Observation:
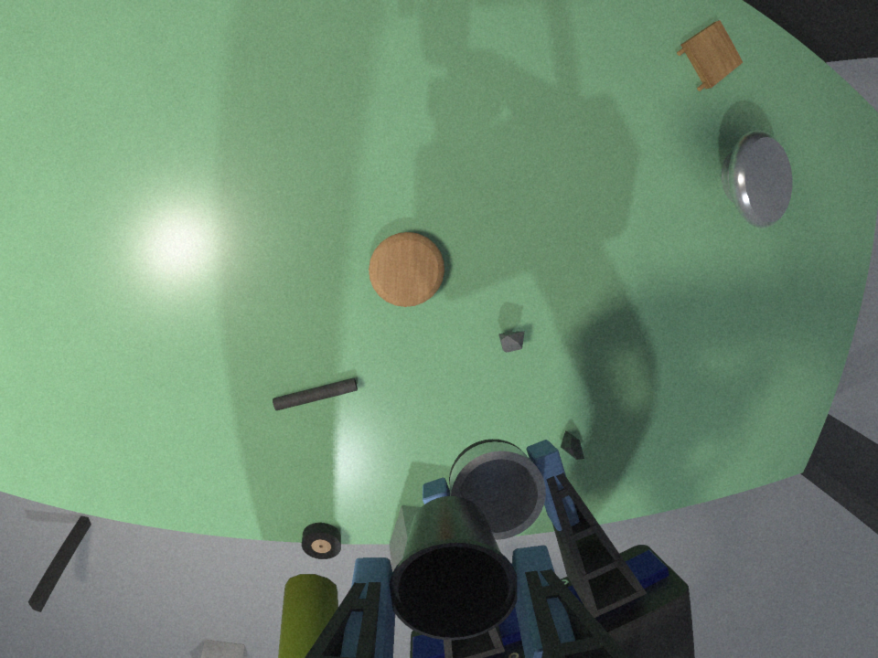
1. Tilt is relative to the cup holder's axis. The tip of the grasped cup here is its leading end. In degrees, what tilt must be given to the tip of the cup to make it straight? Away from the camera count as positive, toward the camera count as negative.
+6°
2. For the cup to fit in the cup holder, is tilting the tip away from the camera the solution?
Yes
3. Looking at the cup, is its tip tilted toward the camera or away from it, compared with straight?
toward
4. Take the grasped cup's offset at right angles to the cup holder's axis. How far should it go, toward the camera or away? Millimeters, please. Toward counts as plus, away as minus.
+4 mm
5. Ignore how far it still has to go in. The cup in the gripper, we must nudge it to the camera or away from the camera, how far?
To the camera, 4 mm.
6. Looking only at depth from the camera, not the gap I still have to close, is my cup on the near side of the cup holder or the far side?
It's on the far side.
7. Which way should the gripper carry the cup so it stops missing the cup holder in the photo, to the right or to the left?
It should carry it to the right.
